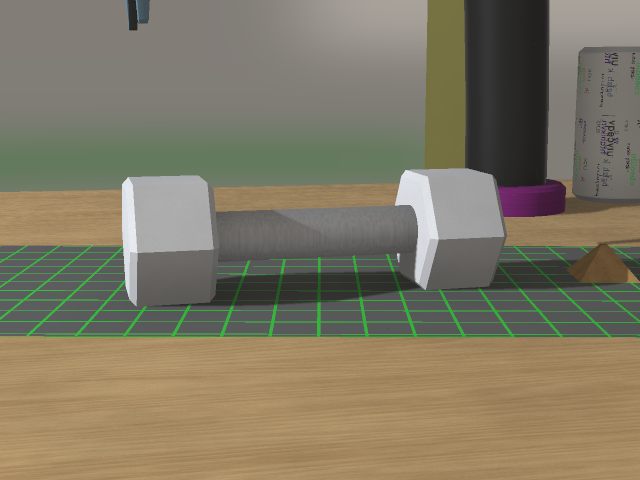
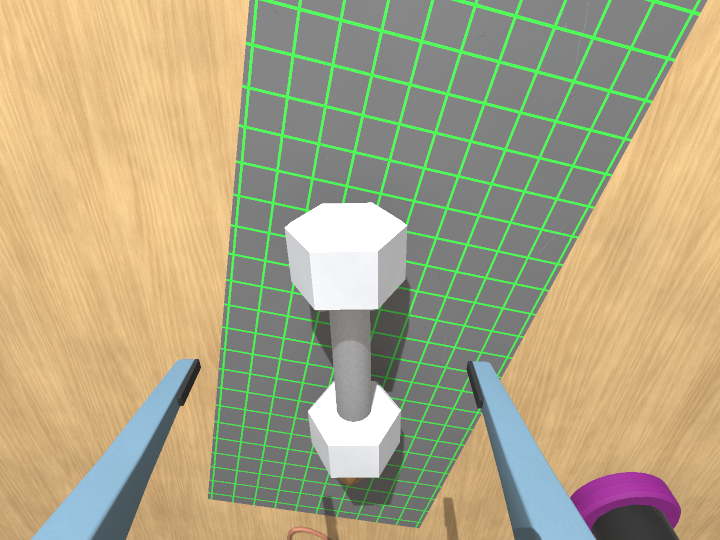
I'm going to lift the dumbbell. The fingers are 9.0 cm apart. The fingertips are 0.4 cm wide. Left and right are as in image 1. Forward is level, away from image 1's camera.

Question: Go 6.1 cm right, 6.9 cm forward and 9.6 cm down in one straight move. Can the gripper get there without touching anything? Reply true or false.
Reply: false
